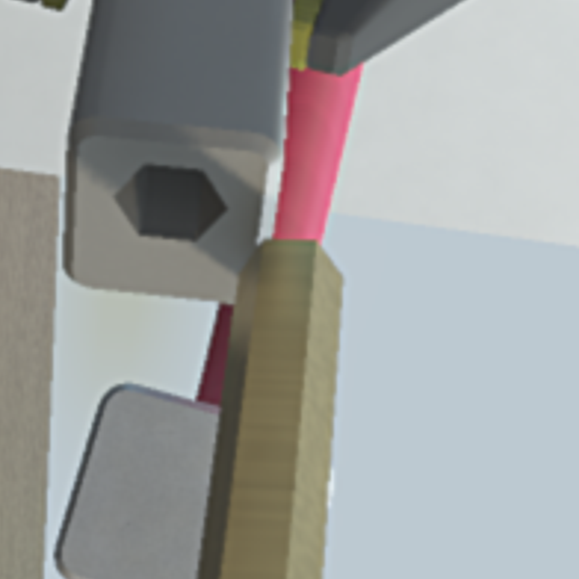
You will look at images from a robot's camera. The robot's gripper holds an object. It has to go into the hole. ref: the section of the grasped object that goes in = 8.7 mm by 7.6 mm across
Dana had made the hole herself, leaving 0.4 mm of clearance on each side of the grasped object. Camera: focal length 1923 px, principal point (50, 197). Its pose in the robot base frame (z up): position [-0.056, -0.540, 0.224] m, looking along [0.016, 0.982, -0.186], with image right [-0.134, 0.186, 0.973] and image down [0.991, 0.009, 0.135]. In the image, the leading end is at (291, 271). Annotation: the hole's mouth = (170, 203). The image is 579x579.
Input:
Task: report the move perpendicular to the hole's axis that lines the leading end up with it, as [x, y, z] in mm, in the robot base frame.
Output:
[-3.9, -5.1, -10.2]
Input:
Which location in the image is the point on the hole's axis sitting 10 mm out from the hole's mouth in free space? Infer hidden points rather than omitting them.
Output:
(159, 291)
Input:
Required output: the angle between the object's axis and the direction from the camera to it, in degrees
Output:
38
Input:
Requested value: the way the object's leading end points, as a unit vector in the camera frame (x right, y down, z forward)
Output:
[0.16, -0.58, 0.80]
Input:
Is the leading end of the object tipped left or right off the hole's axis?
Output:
right
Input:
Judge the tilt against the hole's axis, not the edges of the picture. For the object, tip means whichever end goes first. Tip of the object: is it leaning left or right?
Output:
Right.
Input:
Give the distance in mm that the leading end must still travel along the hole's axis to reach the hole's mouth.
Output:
0.6 mm
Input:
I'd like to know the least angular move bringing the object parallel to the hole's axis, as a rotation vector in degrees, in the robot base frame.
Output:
[-2, -1, 8]
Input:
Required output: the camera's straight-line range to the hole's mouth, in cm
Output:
15.8 cm
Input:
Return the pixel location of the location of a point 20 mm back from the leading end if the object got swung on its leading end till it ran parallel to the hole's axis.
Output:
(281, 459)
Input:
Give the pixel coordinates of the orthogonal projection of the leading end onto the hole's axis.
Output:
(169, 208)
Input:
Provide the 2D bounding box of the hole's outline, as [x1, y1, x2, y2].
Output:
[115, 164, 225, 241]
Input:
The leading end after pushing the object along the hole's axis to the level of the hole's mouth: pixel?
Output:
(291, 266)
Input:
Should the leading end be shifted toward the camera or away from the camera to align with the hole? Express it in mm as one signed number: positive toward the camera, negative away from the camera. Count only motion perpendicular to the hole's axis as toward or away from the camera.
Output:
6.0
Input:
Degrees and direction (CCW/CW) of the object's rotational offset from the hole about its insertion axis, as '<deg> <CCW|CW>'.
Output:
8 CCW
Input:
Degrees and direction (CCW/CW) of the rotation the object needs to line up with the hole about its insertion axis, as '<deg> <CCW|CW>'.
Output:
8 CW
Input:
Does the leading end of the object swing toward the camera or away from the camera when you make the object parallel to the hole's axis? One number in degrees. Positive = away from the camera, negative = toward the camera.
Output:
-8
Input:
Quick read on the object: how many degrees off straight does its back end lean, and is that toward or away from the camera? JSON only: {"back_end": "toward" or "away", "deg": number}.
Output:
{"back_end": "toward", "deg": 8}
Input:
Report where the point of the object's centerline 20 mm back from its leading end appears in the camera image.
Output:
(274, 434)
